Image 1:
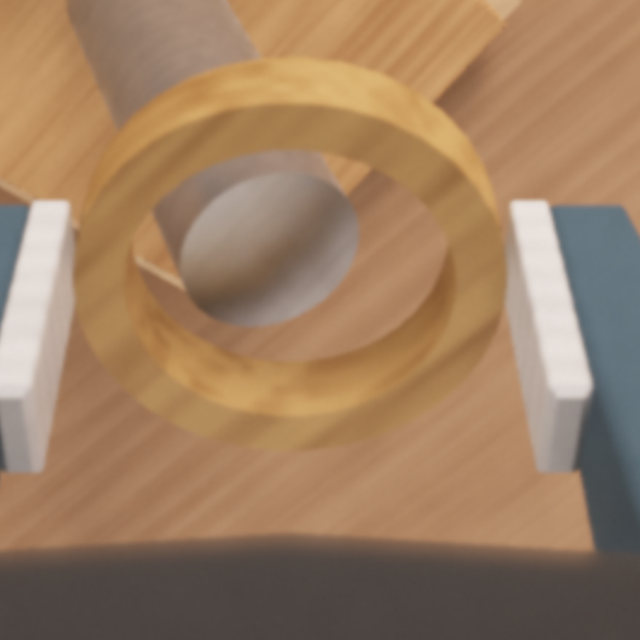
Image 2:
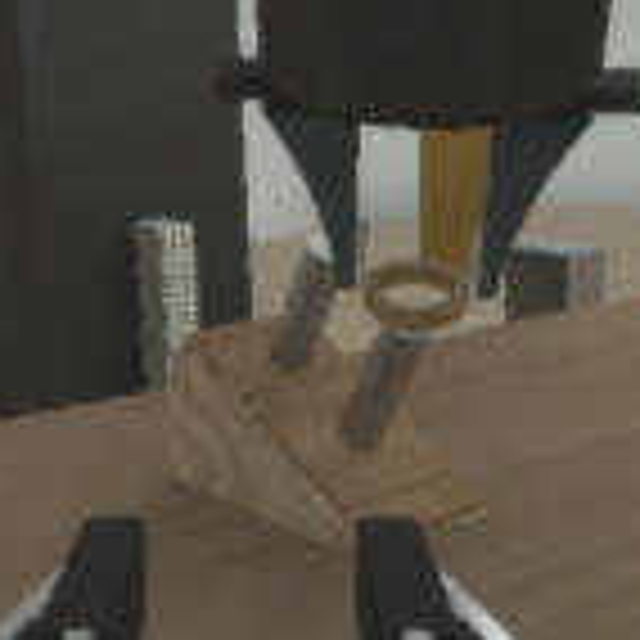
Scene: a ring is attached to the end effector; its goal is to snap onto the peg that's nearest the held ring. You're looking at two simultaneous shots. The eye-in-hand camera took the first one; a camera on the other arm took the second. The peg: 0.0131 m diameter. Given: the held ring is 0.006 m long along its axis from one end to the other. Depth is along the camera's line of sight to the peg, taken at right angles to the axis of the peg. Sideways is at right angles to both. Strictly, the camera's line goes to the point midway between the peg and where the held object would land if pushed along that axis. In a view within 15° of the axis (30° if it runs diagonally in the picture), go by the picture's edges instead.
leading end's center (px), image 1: [289, 239]
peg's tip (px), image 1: [270, 252]
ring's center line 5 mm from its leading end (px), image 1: [289, 285]
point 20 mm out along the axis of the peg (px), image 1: [370, 445]
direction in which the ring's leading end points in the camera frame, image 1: [0.00, -0.61, 0.79]
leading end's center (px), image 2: [415, 303]
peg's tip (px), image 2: [408, 324]
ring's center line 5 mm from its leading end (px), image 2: [415, 287]
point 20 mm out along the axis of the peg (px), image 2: [435, 262]
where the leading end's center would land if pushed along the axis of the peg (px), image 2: [409, 316]
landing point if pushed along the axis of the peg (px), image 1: [270, 204]
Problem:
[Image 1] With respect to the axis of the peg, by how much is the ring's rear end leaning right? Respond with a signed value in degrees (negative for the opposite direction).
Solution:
-16.1
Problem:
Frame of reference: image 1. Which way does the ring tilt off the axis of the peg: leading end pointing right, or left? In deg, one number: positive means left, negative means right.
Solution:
-16.1
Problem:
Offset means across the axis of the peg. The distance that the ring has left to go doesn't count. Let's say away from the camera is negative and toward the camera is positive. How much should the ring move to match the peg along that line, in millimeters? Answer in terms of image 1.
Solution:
-3.8 mm
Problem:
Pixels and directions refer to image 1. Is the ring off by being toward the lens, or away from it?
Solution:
Toward the lens, 3.8 mm.
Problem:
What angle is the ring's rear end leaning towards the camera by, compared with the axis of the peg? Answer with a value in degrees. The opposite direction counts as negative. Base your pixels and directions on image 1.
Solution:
7.9
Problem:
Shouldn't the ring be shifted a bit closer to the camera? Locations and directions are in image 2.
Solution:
Yes
